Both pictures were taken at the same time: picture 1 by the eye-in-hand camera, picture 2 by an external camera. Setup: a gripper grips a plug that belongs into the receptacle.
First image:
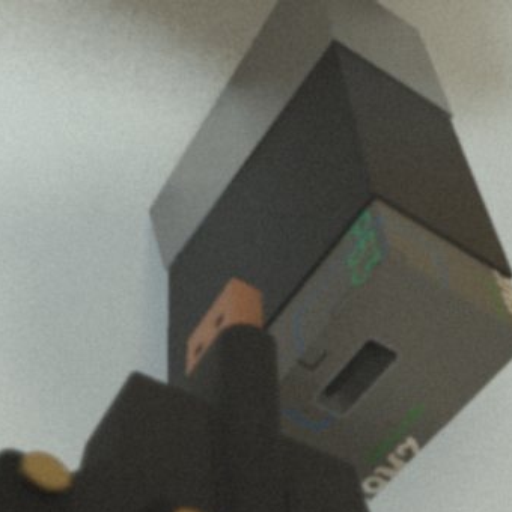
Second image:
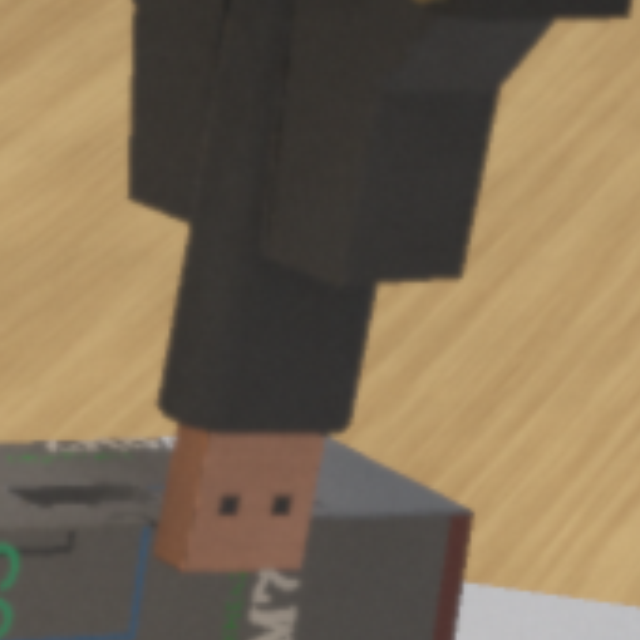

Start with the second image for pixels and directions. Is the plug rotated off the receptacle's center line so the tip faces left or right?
left
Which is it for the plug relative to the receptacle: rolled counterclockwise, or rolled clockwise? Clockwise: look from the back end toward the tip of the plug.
counterclockwise
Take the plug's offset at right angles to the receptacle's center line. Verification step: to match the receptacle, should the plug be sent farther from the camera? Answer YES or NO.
YES
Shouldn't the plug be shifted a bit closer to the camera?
No
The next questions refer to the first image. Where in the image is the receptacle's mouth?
x=355, y=377
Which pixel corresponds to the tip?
x=224, y=316
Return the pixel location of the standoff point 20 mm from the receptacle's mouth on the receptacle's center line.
x=374, y=472
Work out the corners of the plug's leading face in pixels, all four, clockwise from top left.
x=232, y=276, x=262, y=291, x=216, y=354, x=187, y=341
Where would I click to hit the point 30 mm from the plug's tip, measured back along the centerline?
x=222, y=471
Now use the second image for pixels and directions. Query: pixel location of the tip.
x=226, y=564
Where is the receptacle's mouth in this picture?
x=83, y=495
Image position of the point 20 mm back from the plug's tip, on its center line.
x=271, y=326
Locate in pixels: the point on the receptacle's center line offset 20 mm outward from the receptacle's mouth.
x=113, y=265
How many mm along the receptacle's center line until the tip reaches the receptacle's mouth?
0 mm
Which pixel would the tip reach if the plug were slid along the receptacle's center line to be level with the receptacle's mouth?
x=226, y=569
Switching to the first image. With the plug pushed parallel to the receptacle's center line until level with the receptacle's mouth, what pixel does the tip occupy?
x=224, y=314
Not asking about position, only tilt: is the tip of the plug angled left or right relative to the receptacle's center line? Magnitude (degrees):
right, 2°
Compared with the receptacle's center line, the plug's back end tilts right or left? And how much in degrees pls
left, 2°
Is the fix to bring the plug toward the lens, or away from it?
Away from the lens, 13 mm.
